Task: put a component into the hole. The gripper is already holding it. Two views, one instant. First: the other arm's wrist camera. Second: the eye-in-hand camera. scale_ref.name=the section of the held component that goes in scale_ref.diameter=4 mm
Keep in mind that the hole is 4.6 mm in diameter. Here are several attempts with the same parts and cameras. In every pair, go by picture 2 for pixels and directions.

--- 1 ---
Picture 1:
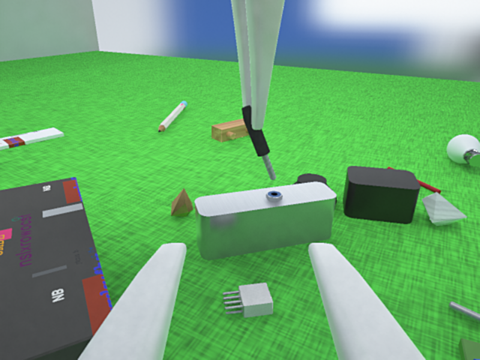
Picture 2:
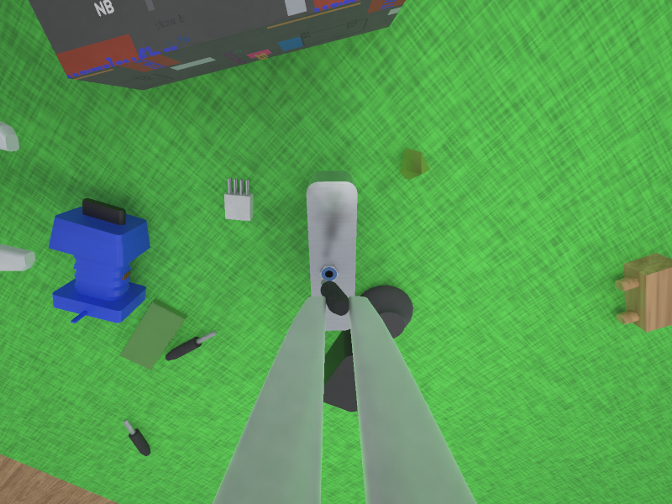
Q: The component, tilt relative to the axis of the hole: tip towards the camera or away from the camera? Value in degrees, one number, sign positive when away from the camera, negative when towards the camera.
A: 20.8
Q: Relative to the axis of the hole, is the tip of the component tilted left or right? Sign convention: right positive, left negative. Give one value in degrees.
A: -7.7
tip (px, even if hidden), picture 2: (324, 282)

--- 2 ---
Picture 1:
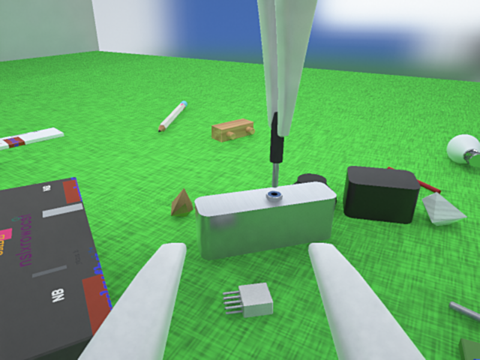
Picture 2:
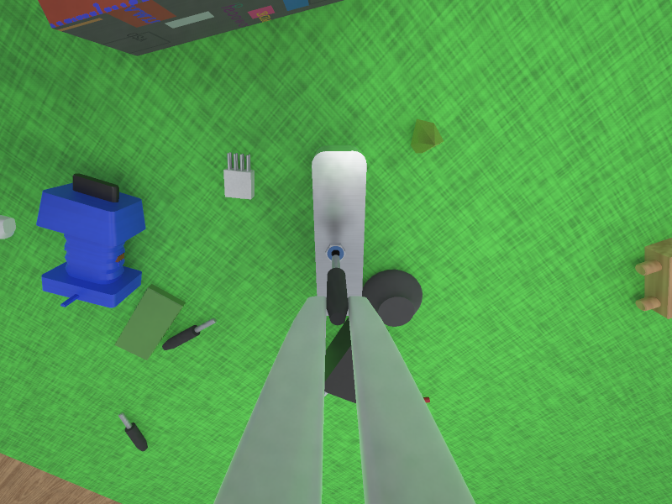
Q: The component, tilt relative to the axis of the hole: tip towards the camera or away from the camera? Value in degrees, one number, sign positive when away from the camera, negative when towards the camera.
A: 0.0
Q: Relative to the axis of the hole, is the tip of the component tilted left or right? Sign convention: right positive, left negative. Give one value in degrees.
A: 0.0
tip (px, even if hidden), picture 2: (335, 257)

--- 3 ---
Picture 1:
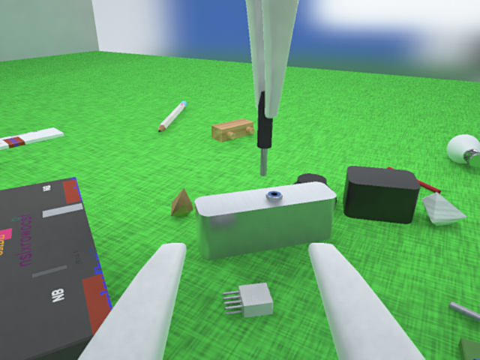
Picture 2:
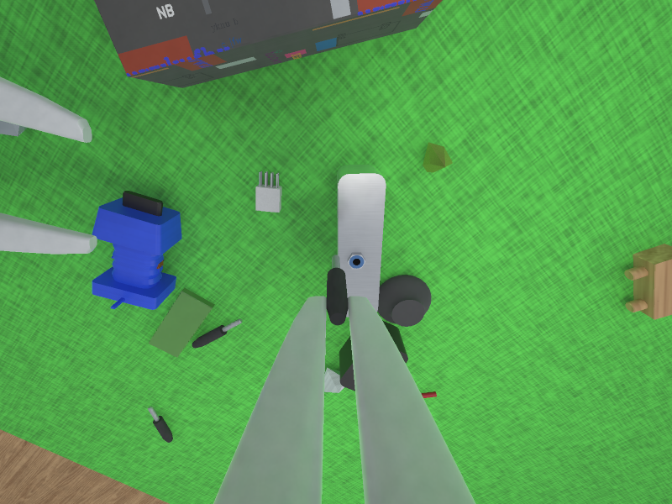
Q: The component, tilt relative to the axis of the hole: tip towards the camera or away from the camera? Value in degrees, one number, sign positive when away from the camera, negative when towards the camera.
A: 0.0
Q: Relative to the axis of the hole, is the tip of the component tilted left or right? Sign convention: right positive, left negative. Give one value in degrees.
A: 0.0
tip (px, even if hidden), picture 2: (335, 257)

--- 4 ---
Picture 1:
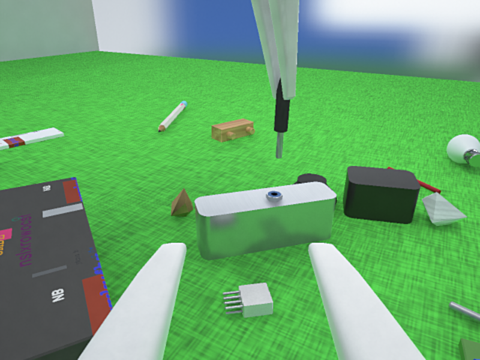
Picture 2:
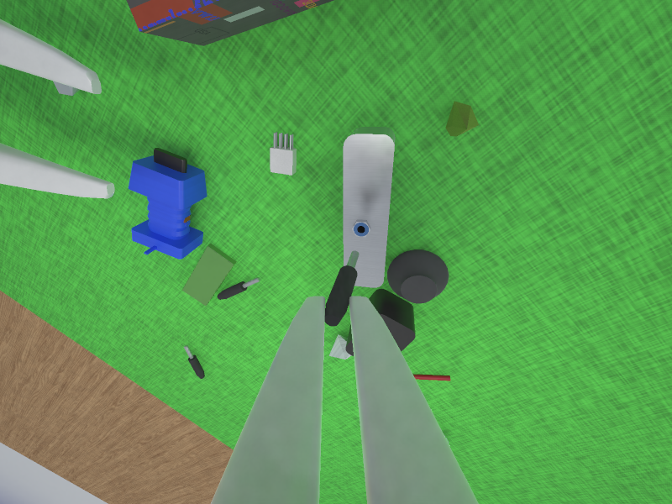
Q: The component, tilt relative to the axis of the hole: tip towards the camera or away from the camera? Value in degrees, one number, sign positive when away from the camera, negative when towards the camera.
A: -0.5
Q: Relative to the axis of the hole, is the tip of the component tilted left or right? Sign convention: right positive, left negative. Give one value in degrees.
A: 2.4
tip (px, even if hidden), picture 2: (355, 253)

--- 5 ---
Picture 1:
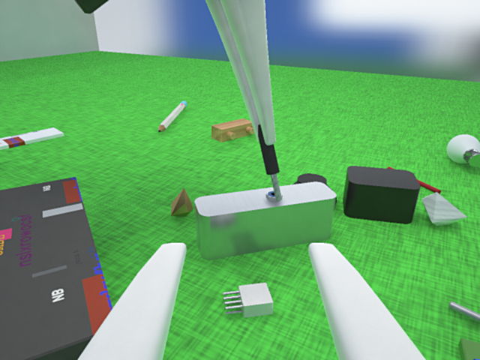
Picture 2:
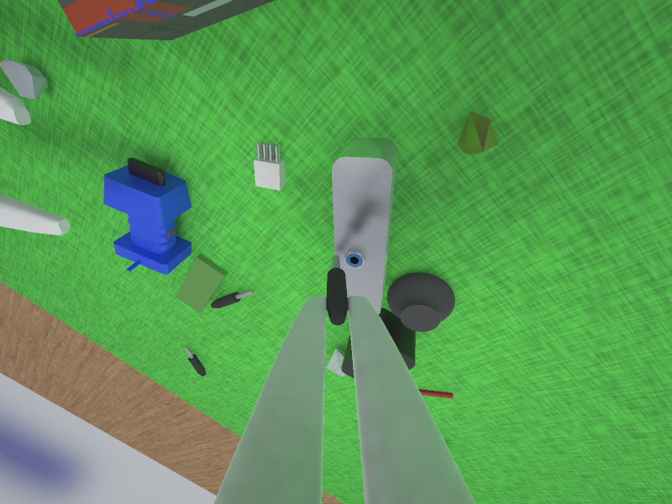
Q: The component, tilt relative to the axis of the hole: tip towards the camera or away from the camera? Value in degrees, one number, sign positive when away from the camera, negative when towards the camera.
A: 14.0
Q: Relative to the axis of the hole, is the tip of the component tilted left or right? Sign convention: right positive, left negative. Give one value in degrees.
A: -11.0
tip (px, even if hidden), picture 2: (335, 257)
